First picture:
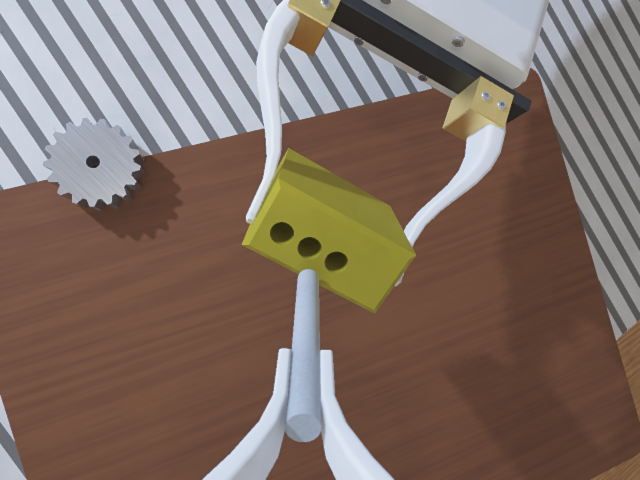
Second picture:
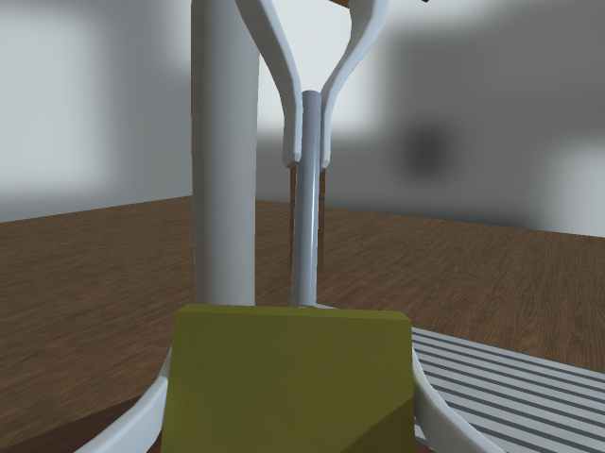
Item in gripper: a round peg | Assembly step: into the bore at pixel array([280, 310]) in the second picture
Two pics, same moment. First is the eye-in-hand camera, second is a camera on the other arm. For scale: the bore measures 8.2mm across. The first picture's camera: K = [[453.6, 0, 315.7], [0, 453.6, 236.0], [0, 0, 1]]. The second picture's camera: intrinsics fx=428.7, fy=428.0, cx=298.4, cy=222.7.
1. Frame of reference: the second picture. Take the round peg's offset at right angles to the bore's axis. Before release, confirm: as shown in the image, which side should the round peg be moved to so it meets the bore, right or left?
Left
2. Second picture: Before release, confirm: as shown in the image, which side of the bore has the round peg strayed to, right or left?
Right
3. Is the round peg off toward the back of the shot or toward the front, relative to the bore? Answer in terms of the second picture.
Toward the back
